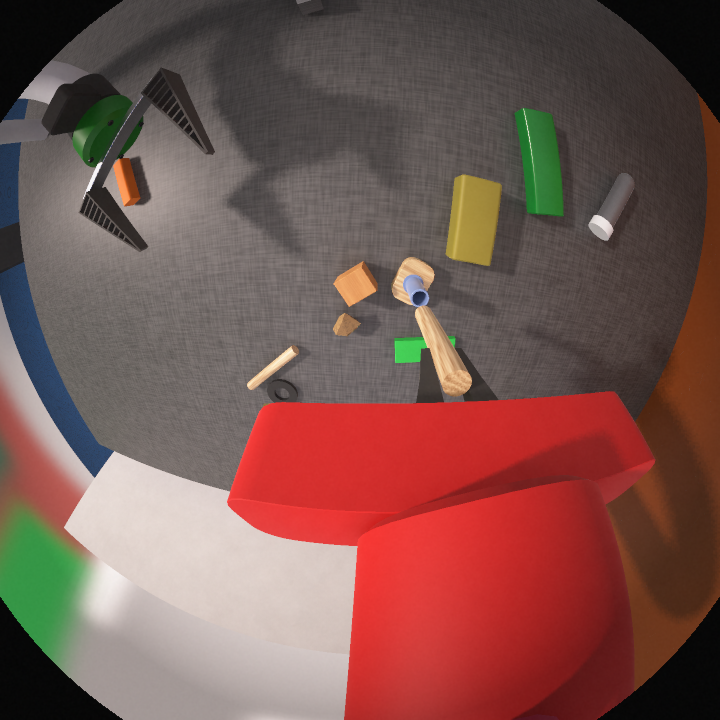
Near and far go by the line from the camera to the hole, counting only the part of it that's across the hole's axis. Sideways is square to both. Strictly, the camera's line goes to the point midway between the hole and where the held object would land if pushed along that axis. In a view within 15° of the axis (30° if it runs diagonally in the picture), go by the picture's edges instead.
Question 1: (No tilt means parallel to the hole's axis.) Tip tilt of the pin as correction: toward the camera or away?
As correction, the tip should be tilted 4° toward the camera.
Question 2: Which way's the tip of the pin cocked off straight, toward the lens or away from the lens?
Away
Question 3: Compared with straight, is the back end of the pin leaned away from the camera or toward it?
Toward the camera
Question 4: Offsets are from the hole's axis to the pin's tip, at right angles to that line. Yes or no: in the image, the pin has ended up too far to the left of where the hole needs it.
Yes
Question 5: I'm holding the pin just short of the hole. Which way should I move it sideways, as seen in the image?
Right.
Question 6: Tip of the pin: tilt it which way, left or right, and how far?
2° to the right
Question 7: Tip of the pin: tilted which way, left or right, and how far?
2° to the left
